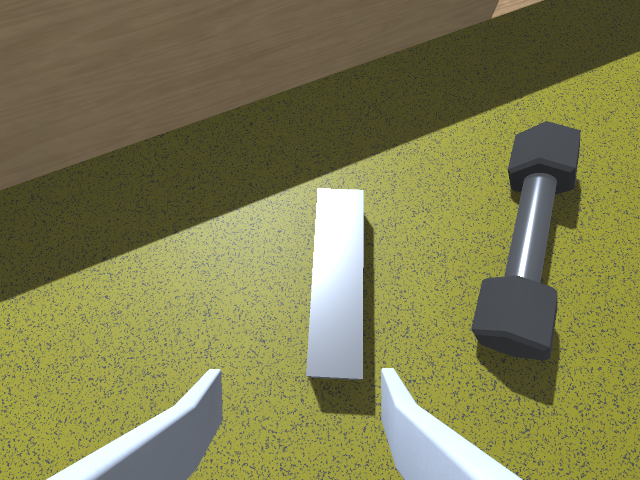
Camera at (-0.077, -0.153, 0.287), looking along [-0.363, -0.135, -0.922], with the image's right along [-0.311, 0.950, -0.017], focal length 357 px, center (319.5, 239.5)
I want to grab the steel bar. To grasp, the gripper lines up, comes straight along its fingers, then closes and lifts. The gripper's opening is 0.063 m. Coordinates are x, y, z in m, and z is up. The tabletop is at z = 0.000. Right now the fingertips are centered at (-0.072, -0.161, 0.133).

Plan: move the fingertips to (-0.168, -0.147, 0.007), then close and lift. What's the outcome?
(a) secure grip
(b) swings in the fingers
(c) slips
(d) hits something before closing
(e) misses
d
